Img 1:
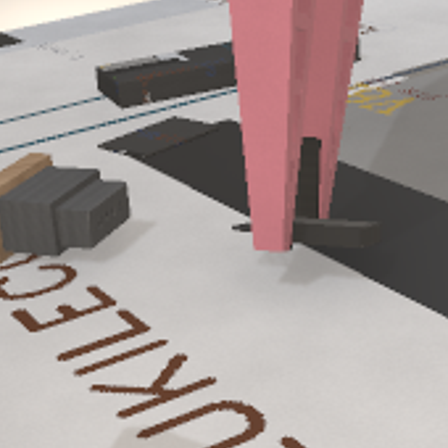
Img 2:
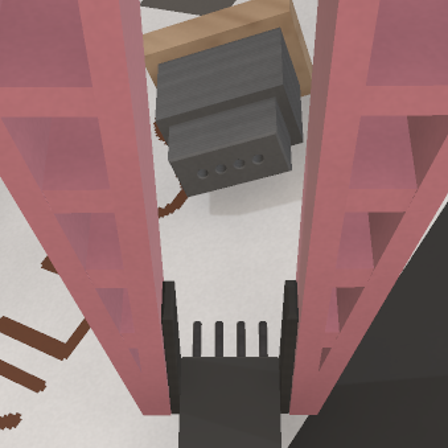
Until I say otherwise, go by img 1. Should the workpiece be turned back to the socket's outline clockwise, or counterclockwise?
counterclockwise
